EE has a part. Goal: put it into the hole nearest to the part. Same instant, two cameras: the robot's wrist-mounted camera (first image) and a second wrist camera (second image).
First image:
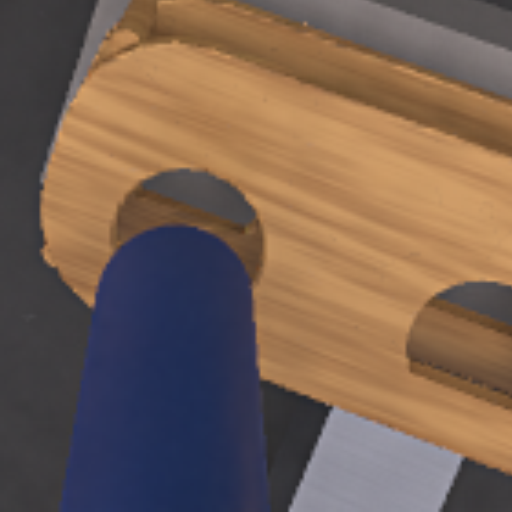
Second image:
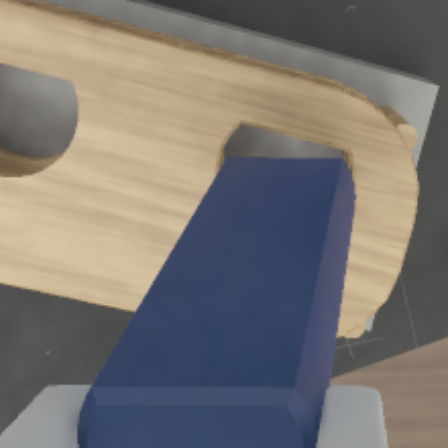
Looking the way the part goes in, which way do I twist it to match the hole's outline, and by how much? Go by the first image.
Clockwise, 16°
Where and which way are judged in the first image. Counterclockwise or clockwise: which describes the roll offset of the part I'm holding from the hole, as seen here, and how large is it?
Counterclockwise, 16°.
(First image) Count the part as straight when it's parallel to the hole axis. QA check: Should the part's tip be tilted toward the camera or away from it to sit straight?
The tip should be tilted 7° toward the camera.
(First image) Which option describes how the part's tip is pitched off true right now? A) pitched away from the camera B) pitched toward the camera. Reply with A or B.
A
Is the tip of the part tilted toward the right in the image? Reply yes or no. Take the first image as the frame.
no
